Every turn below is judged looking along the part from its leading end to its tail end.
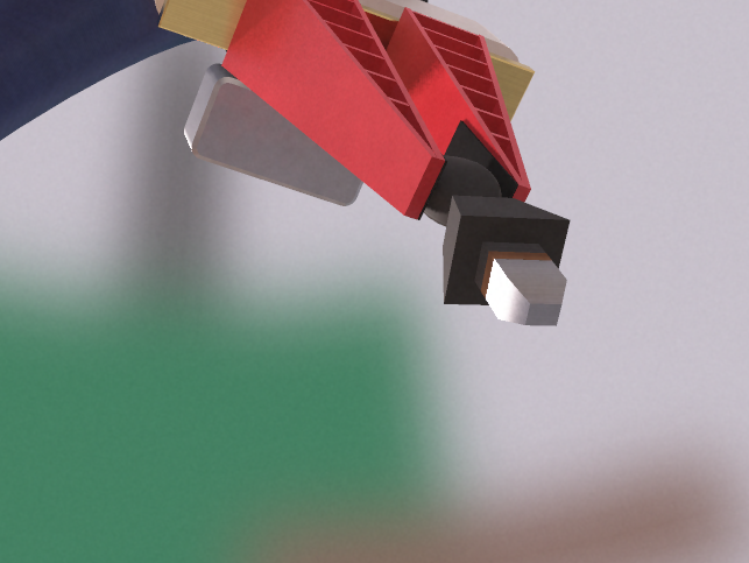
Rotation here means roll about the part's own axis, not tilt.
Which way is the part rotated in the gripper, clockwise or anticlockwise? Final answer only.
anticlockwise
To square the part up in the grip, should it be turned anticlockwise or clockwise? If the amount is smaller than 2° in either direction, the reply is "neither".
clockwise
